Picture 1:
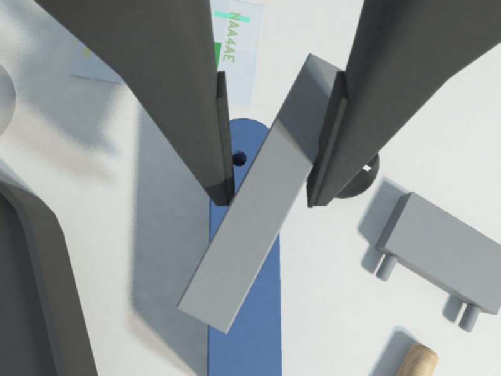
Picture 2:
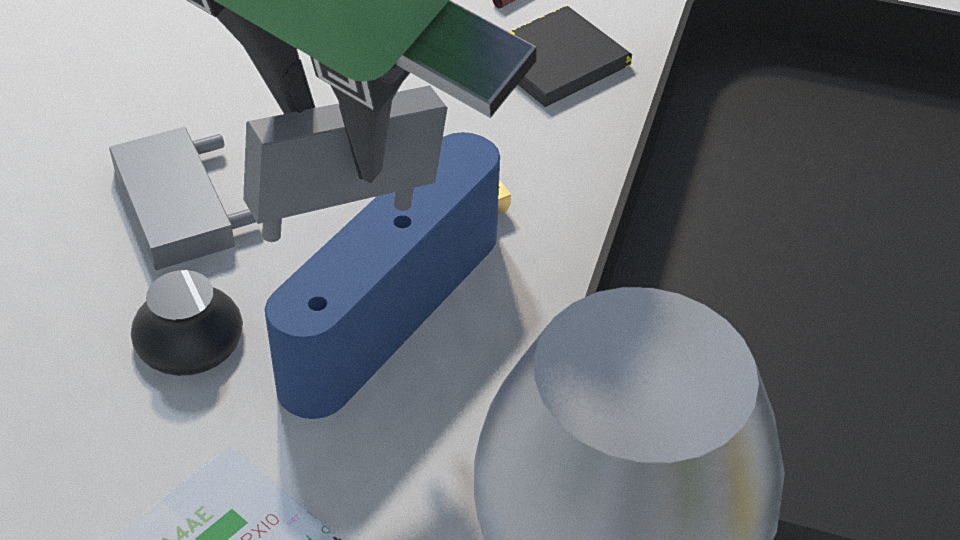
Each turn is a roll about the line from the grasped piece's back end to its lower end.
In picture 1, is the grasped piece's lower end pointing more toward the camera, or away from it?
Away
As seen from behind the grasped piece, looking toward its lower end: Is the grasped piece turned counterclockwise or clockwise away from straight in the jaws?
Clockwise
